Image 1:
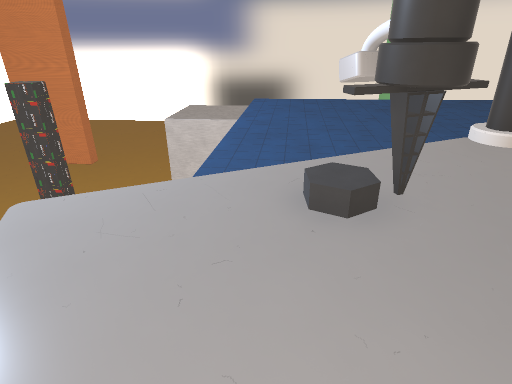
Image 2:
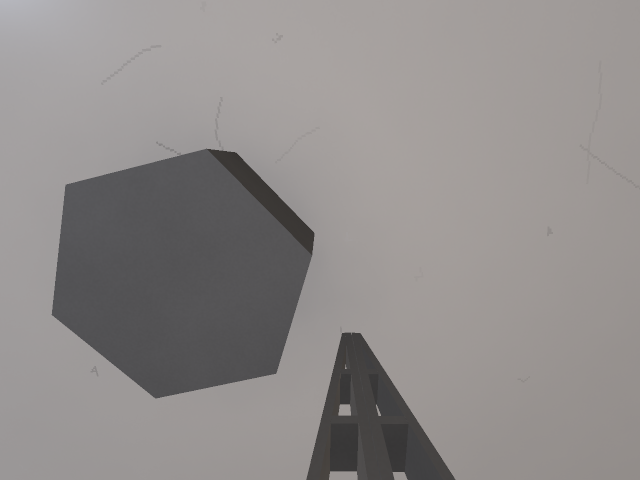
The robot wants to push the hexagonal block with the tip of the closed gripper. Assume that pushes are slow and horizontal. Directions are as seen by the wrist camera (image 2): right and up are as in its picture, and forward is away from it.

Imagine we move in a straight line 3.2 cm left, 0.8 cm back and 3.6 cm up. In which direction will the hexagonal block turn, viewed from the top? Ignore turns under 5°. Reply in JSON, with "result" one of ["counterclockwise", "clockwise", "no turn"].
{"result": "counterclockwise"}
